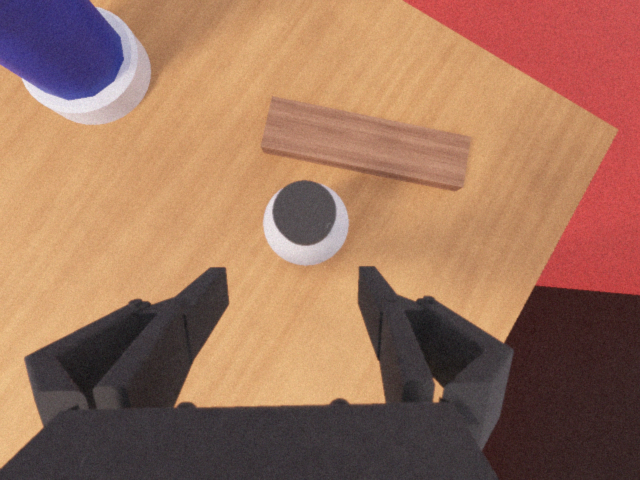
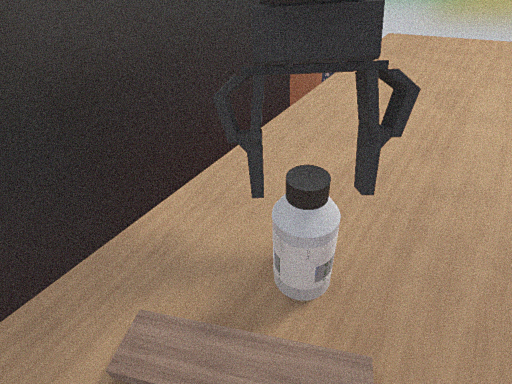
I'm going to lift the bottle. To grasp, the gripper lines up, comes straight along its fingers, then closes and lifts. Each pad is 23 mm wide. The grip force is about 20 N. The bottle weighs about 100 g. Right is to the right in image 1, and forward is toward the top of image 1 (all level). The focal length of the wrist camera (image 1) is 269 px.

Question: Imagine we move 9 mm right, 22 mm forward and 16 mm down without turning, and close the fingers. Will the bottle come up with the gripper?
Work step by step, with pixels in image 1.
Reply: Open fingertips: (251, 249) and (367, 248)
Their height above the table: 46 mm
Way in: clear.
The fingers overlap it by 36 mm from their tips.
Width at the pads: 45 mm
Once gripped, the pads press on it about 5° from head-on.
Weight: about 100 g
Center of mass: (307, 229)
The pads can hold that.
Answer: Yes

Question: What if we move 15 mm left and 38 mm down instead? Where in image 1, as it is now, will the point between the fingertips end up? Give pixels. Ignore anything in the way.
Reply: (276, 281)

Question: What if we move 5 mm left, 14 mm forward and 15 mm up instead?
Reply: (281, 260)
